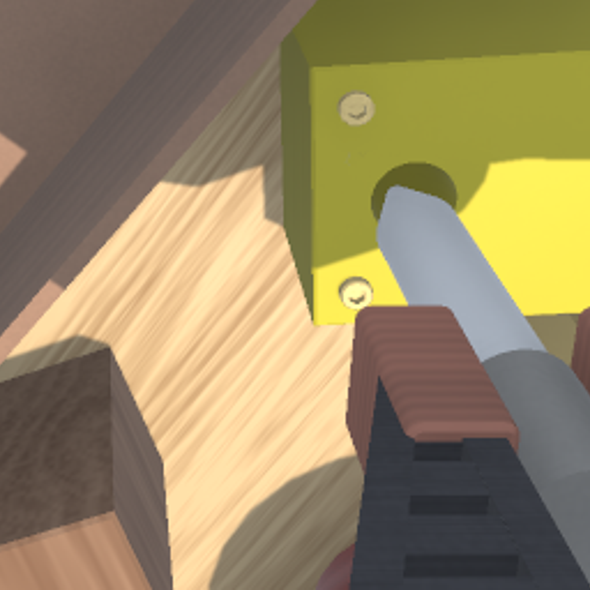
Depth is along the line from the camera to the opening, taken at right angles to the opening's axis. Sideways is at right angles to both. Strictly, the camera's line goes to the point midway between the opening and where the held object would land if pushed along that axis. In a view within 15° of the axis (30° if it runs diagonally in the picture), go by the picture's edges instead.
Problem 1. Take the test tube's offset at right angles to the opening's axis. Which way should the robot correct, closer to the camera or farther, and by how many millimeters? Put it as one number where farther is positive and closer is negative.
+6.5 mm

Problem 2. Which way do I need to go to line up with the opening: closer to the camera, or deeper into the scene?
Deeper into the scene.

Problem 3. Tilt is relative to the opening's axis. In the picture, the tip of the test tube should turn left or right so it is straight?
right

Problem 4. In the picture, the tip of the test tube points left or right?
left

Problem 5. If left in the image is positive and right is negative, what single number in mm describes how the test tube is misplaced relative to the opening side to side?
+1.6 mm
